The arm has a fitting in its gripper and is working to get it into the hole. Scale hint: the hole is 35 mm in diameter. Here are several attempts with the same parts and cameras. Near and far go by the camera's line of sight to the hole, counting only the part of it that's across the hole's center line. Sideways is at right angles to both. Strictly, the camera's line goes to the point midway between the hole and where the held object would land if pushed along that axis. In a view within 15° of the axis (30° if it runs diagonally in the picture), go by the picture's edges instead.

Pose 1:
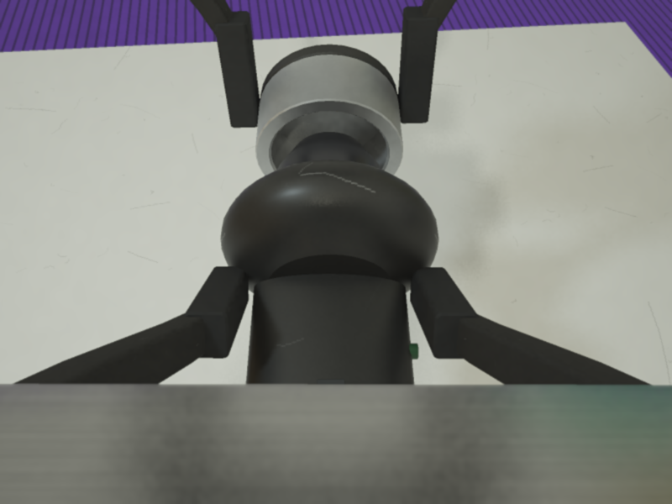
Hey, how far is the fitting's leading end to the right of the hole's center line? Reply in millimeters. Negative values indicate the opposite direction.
0.0
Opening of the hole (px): [329, 157]
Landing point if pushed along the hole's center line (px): [329, 157]
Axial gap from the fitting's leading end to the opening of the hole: 0.8 mm

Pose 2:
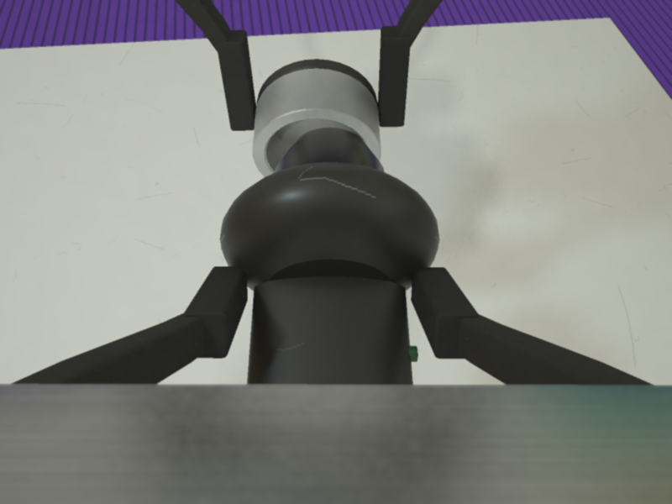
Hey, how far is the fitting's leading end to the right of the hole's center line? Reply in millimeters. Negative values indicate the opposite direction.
4.0
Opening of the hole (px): [316, 157]
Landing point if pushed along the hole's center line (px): [329, 111]
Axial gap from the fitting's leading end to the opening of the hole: 17.4 mm

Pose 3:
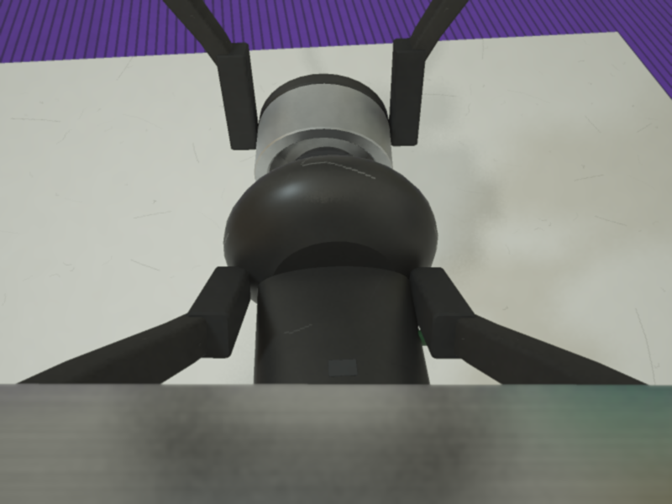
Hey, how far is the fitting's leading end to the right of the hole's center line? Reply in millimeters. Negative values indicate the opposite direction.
0.5
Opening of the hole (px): [323, 178]
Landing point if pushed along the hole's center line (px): [325, 171]
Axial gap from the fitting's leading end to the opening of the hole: 2.3 mm

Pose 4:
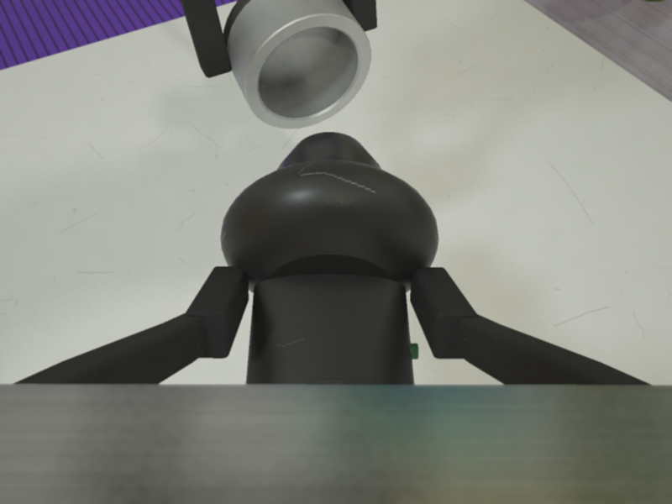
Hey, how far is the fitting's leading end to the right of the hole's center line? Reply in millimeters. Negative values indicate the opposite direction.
-7.6
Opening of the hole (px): [310, 77]
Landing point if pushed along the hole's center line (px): [291, 91]
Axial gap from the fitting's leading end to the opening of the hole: 32.0 mm

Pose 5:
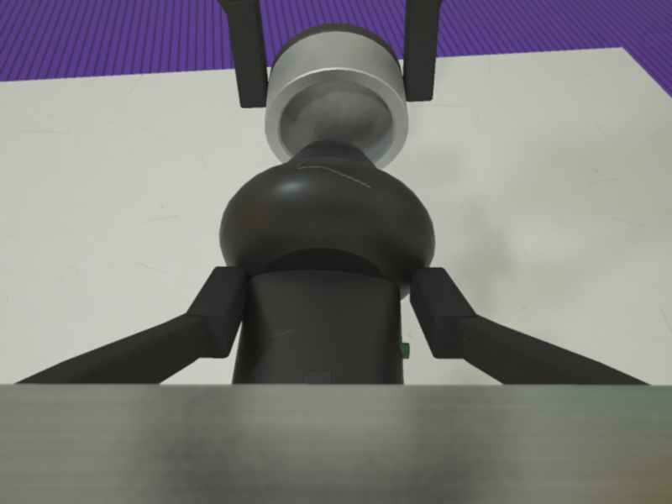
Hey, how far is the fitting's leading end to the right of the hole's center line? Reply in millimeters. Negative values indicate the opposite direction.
-1.5
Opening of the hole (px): [336, 131]
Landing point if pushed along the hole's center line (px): [331, 147]
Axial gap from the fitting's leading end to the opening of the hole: 9.2 mm

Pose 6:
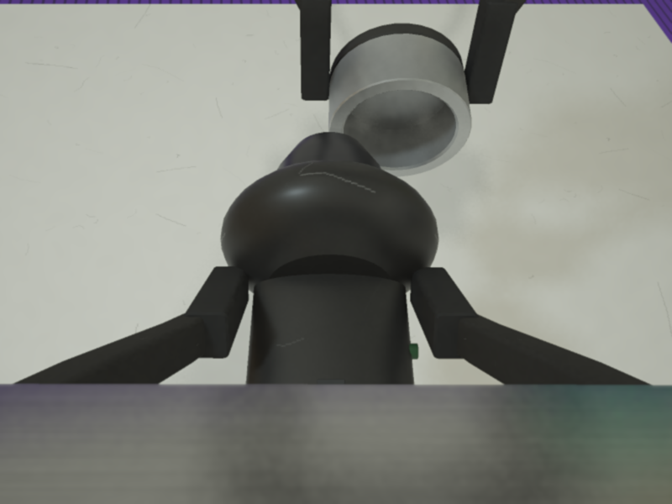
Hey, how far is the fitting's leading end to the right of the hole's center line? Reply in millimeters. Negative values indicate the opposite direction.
-21.5
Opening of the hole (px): [399, 133]
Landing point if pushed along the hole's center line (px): [329, 130]
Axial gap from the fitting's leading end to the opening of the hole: 11.5 mm

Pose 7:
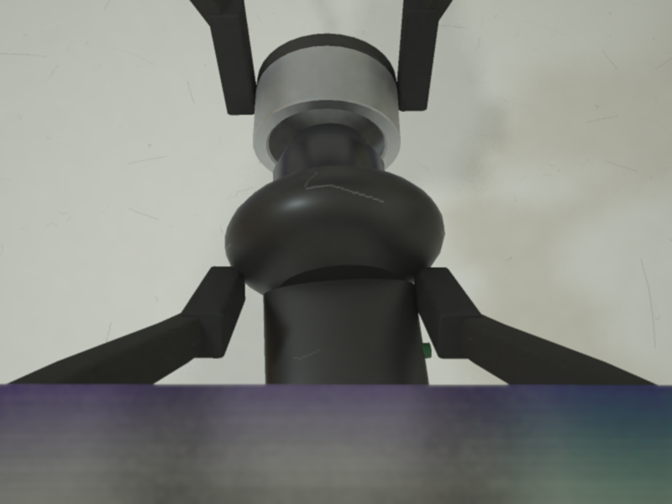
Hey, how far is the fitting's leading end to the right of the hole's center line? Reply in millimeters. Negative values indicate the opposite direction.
0.0
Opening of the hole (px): [326, 148]
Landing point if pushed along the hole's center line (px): [326, 139]
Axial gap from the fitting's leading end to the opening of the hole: 3.2 mm
